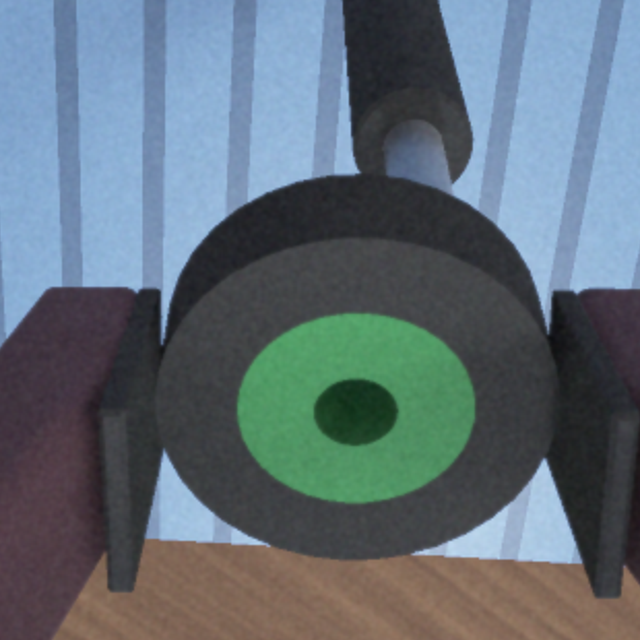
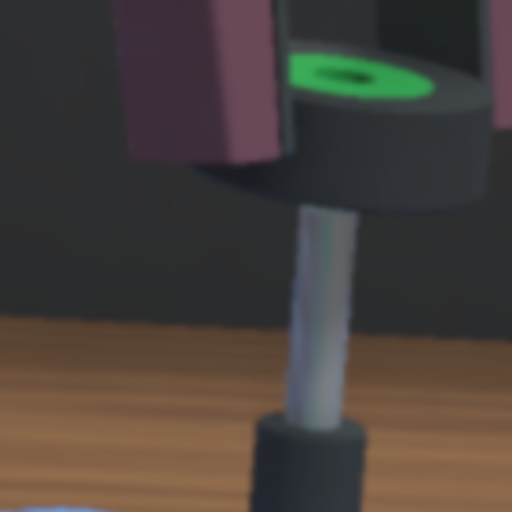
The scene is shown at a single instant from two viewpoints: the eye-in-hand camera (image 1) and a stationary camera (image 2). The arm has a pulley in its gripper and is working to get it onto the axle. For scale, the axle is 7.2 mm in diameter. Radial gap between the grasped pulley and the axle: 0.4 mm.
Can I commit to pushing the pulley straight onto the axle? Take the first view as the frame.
No. Tilt the pulley's rear end 3° to the near side, pivoting on its leading end. Move the pulley 0.0088 m right and 0.0052 m to the near side. Then guide it straight on.
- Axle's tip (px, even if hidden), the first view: (430, 254)
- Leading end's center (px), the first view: (352, 336)
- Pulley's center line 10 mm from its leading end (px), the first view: (355, 394)
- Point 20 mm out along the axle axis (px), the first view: (447, 356)
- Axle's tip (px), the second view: (328, 209)
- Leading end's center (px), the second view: (331, 176)
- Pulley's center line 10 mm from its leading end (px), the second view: (341, 98)
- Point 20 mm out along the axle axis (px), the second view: (341, 53)
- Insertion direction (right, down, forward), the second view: [-0.10, 0.95, 0.31]
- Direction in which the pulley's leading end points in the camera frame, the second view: [-0.15, 0.93, 0.34]
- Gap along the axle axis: 0.0061 m
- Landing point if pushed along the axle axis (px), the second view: (327, 224)
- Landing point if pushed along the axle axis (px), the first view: (351, 306)
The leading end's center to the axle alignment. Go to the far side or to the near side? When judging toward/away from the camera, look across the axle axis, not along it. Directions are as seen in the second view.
Far side
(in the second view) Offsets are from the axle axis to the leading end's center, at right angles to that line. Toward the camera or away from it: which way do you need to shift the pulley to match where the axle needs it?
Away
